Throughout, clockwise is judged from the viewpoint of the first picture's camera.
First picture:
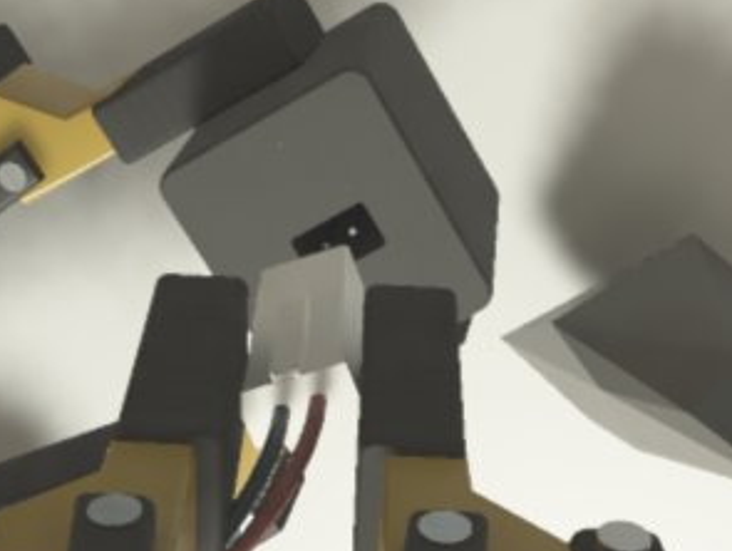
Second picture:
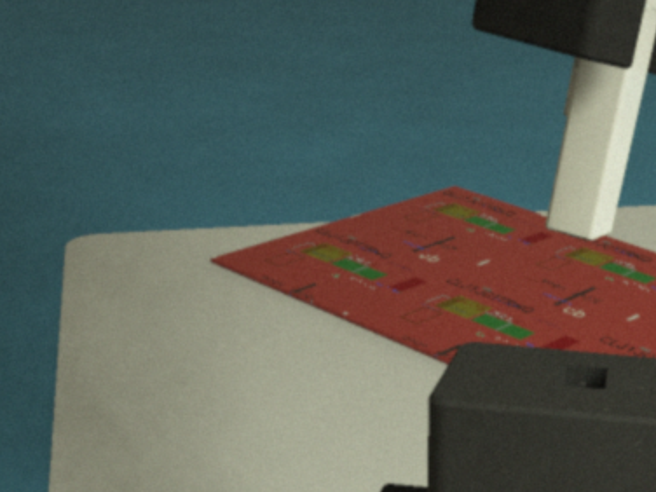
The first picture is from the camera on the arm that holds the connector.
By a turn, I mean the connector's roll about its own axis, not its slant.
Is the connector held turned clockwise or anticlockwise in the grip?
anticlockwise
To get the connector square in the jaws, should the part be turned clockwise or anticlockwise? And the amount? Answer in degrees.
22 deg clockwise
